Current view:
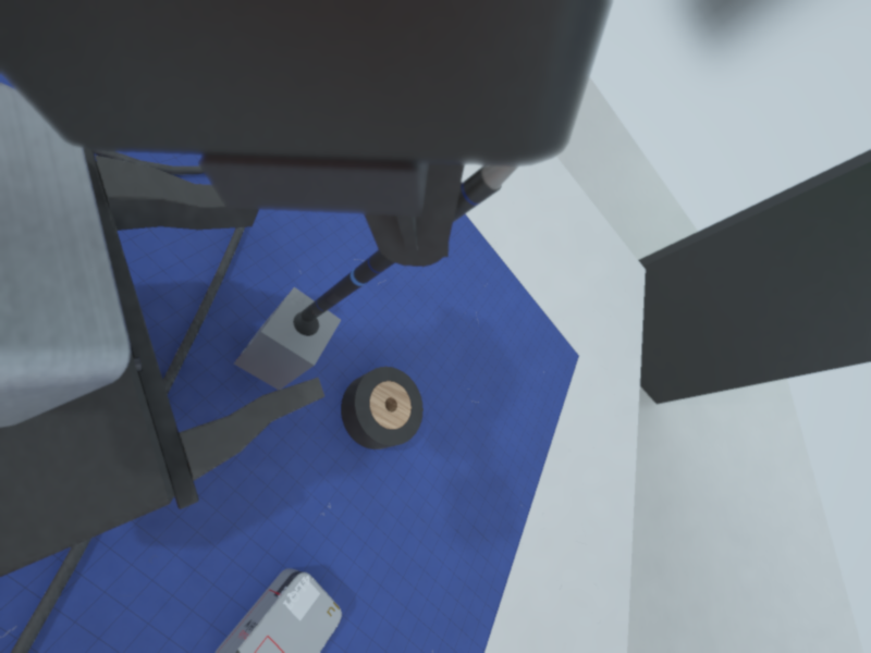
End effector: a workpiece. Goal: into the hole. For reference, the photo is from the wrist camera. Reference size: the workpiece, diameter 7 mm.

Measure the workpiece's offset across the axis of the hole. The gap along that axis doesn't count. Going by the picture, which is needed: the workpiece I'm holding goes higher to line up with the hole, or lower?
lower

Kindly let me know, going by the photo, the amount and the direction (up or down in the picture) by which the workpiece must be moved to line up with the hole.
Down, 2 mm
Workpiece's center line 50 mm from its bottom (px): (350, 283)
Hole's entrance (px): (306, 323)

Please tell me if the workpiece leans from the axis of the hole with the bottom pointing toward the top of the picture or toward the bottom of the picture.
Up

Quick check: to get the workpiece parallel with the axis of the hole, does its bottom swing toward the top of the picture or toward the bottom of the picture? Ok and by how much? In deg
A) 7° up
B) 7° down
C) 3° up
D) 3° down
B

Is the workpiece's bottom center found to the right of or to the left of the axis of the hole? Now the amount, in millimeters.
Left, 1 mm

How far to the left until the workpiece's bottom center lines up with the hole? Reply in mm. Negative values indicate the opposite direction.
-1
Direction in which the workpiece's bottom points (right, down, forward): [-0.60, 0.23, 0.77]
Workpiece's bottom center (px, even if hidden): (307, 315)
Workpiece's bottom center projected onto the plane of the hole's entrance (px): (304, 318)
